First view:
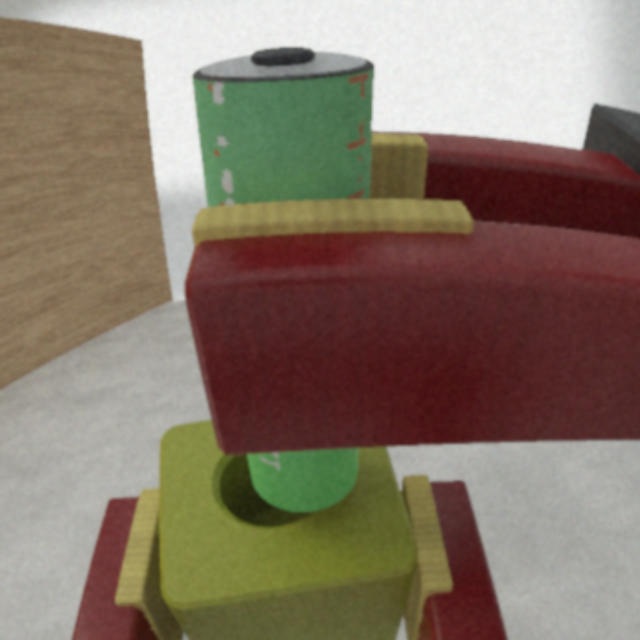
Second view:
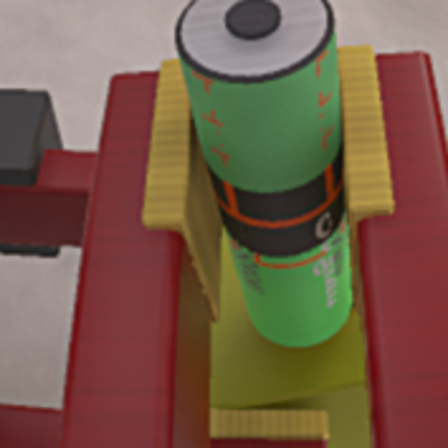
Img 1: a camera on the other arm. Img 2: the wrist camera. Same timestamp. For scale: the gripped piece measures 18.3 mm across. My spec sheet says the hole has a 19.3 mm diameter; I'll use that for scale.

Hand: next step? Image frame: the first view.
Move the gripped piece 5.9 mm left and 1.8 mm to the far side. Then slide it straight in.
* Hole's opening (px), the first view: (271, 477)
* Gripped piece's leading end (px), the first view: (304, 469)
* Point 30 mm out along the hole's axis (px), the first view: (255, 345)
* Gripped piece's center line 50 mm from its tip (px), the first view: (287, 188)
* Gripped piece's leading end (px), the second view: (299, 300)
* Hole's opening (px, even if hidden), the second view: (307, 280)
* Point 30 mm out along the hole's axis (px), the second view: (289, 185)
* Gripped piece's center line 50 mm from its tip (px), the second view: (267, 111)
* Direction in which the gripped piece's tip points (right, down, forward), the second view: [0.04, 0.69, 0.73]
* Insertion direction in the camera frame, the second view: [0.06, 0.68, 0.73]
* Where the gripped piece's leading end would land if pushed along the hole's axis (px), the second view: (301, 309)
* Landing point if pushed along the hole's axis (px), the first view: (305, 482)
